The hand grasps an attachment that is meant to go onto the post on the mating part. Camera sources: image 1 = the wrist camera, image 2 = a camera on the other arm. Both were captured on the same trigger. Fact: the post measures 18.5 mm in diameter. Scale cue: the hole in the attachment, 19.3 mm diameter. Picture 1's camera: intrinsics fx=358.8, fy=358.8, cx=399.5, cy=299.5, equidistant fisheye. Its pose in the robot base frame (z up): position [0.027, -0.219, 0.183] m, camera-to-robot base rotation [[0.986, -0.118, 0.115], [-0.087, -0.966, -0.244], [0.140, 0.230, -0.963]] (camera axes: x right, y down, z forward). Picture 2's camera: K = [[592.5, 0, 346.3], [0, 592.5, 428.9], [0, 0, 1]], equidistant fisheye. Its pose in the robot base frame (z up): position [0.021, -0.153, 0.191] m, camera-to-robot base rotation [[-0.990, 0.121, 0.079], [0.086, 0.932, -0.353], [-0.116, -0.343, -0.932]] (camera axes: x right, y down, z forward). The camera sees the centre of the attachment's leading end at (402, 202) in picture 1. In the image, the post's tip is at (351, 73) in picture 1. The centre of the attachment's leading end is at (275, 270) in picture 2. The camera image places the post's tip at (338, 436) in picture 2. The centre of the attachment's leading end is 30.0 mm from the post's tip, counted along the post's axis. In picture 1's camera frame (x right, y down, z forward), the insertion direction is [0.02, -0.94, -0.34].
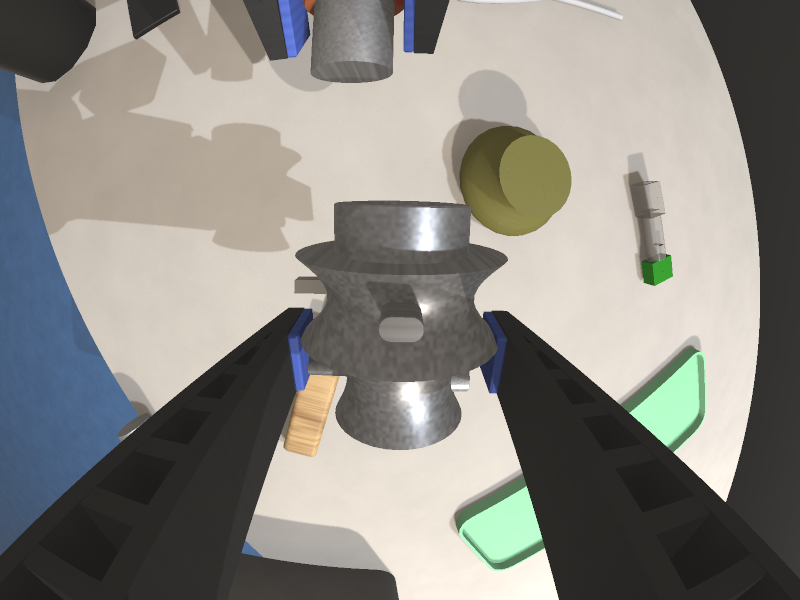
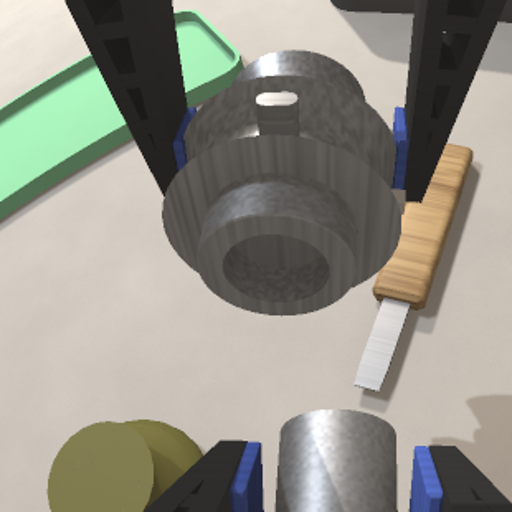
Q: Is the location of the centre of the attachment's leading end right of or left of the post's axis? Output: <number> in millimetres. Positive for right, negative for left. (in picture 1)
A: 12
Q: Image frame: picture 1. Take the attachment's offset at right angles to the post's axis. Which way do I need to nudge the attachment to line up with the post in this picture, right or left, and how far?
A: Left, 12 mm
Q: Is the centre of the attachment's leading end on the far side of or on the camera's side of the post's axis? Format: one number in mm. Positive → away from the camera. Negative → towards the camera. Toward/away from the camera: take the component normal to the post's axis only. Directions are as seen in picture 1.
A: -6
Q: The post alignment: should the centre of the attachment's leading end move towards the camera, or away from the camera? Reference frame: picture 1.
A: away
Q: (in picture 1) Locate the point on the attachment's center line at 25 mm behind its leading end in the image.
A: (400, 314)
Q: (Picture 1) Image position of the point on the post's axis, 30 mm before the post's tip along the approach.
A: (350, 200)
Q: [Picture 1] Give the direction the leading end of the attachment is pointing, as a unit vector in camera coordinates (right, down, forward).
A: [0.02, -0.95, -0.30]
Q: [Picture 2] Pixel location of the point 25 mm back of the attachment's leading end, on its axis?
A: (286, 178)
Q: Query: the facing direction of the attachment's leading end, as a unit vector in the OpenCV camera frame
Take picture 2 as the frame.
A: [-0.02, 0.91, -0.41]
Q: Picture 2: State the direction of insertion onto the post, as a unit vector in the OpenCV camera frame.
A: [-0.02, 0.89, -0.45]
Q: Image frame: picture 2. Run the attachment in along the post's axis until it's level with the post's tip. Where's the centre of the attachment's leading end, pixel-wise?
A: (260, 419)
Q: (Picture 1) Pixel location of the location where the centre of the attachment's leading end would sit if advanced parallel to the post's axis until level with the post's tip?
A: (405, 65)
